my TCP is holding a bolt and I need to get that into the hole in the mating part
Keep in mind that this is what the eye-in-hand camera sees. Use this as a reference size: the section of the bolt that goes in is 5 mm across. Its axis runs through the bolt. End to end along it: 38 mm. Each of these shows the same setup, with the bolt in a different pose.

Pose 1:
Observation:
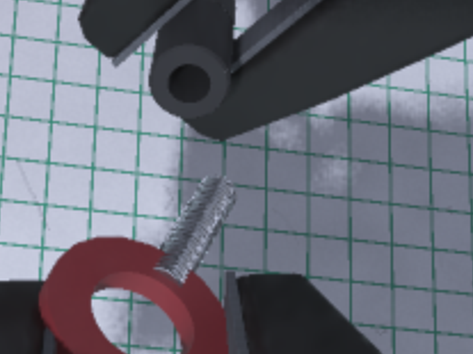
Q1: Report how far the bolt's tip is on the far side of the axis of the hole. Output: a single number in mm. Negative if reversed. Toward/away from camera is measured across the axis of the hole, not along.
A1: +5
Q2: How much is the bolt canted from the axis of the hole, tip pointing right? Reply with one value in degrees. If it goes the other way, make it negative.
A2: +16
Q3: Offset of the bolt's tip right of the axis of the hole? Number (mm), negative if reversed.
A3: +5
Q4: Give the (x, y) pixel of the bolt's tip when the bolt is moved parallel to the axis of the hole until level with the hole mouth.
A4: (224, 122)
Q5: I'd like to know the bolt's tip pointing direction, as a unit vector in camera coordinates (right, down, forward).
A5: [0.38, -0.59, 0.71]
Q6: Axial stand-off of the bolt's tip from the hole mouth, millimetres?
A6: 17 mm

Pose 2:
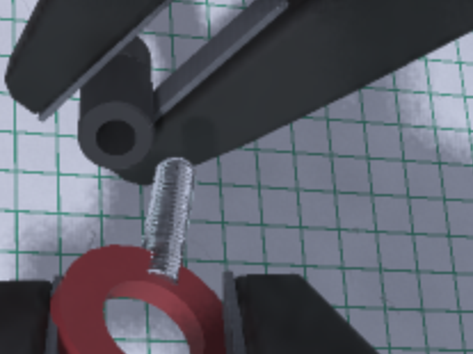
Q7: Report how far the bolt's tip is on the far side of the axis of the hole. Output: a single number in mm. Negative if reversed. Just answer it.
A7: -6
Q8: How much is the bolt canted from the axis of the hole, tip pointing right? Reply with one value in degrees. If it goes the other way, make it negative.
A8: +8
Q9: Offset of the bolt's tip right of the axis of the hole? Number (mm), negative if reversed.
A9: +8
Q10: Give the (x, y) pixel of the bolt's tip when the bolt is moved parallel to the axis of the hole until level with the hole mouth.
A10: (171, 96)
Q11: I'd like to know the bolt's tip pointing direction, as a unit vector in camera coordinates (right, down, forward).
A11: [0.15, -0.71, 0.69]
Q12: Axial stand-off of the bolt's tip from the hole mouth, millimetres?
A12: 20 mm

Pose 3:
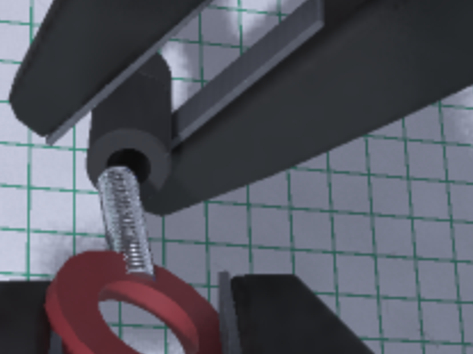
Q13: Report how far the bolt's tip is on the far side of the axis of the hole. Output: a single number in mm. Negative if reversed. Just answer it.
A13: 0
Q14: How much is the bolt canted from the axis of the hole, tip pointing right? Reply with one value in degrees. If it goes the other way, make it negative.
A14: -8
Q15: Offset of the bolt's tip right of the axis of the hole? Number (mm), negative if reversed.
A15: -1
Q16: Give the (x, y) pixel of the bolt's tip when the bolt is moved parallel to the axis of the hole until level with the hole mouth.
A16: (118, 168)
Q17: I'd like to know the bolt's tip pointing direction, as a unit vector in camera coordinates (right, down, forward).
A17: [-0.09, -0.66, 0.75]
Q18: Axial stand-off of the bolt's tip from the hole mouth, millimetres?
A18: 3 mm

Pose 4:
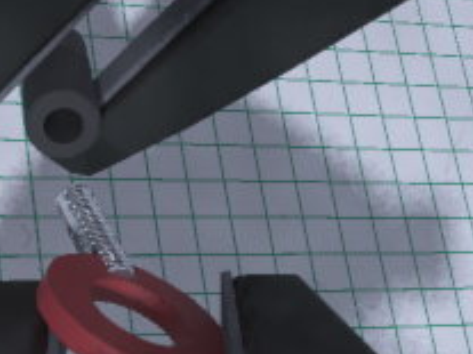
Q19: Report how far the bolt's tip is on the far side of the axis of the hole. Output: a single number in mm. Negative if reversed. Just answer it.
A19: -2
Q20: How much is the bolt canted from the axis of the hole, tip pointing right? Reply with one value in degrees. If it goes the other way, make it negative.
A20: -9
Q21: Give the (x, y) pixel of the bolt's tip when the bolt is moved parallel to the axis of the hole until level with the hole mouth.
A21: (62, 116)
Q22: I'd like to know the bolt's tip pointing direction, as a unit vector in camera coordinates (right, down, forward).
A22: [-0.25, -0.55, 0.80]
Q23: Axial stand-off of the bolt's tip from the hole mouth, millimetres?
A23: 22 mm

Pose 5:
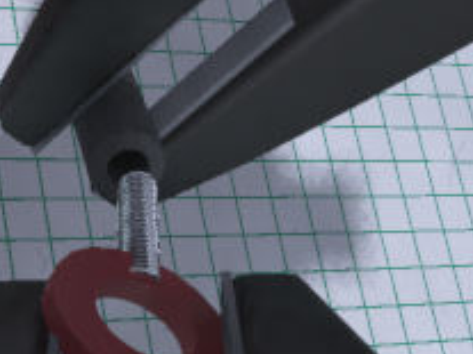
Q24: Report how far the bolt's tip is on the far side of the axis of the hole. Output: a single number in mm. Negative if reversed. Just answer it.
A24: -4
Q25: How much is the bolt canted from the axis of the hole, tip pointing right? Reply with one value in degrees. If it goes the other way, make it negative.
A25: +10
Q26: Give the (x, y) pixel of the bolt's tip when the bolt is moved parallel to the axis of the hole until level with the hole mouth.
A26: (120, 140)
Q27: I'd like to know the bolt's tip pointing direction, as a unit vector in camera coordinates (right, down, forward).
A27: [0.01, -0.62, 0.78]
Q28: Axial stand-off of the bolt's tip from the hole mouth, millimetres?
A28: 12 mm

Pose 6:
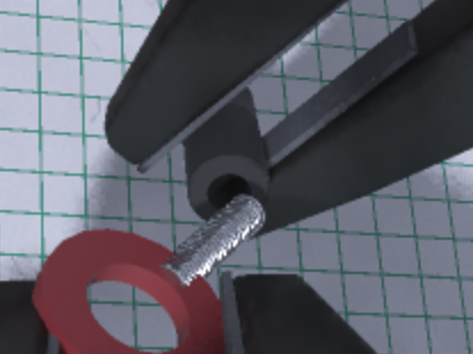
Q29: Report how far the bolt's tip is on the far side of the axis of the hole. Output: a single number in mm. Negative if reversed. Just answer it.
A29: -2
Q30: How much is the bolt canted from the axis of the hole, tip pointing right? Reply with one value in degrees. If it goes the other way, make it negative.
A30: +30
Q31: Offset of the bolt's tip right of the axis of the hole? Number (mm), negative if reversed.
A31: +2
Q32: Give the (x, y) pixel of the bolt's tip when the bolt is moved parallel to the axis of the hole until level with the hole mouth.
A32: (242, 179)
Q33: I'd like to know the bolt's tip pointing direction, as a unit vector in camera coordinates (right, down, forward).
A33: [0.53, -0.46, 0.72]
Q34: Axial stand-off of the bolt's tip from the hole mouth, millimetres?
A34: 8 mm

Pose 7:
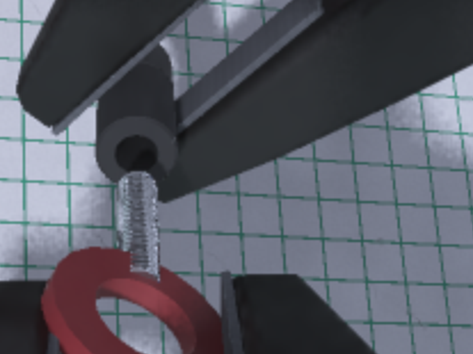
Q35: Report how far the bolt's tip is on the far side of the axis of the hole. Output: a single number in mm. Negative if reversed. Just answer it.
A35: 0
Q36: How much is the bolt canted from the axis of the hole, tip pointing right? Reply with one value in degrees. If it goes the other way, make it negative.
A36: 0
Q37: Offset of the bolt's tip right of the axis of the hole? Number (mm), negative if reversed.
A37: 0
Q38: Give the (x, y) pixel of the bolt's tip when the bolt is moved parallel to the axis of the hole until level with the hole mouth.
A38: (136, 154)
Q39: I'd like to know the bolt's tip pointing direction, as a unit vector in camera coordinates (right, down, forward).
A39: [0.01, -0.62, 0.78]
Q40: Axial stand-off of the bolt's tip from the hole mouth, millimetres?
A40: 8 mm

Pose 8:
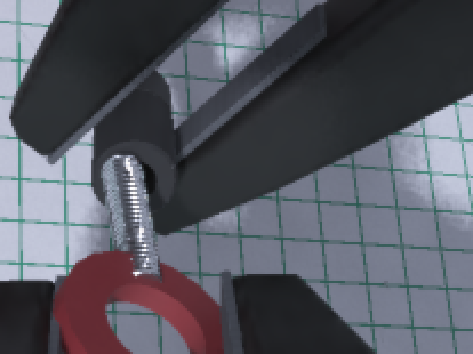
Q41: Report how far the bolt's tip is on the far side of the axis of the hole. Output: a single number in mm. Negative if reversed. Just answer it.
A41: -3
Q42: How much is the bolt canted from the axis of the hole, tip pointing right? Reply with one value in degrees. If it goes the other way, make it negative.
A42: -6
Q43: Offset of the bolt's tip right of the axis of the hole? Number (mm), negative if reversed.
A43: -2
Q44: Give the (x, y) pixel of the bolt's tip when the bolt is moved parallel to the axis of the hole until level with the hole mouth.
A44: (121, 163)
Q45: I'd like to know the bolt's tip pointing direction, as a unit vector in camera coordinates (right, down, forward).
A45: [-0.10, -0.73, 0.68]
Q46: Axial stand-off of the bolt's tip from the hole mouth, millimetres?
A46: 1 mm
